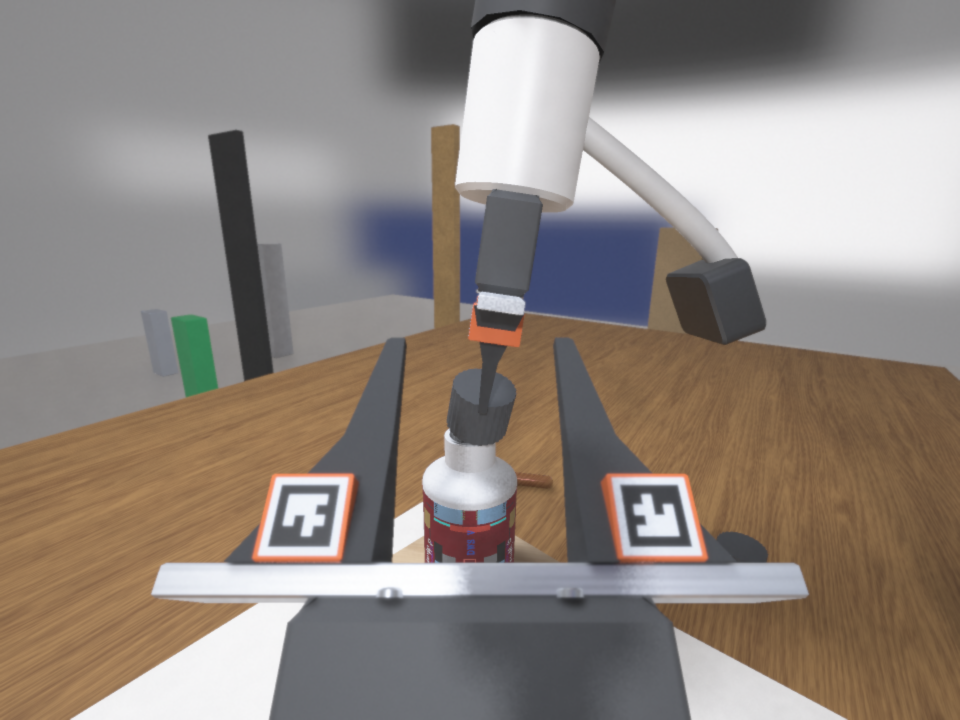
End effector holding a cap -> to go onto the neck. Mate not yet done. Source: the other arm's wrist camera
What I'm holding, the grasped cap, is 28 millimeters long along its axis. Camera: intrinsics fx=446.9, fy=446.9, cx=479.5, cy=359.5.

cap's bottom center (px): (476, 424)
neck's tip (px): (470, 433)
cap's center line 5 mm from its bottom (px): (478, 417)
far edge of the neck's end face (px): (470, 423)
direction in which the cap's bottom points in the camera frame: [-0.17, 0.83, 0.53]
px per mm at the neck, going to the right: 1.6
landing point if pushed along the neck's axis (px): (476, 435)
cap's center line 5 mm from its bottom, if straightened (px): (476, 416)
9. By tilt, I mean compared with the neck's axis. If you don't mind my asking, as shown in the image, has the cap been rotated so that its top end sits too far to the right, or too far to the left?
Its top end sits 9.0° too far to the right.
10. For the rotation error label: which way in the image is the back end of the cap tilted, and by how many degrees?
Right, 9.0°
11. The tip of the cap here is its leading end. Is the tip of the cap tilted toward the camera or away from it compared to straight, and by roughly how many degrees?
Away from the camera, 15.6°
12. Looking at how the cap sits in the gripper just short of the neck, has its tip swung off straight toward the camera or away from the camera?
Its tip has swung 15.6° away from the camera.
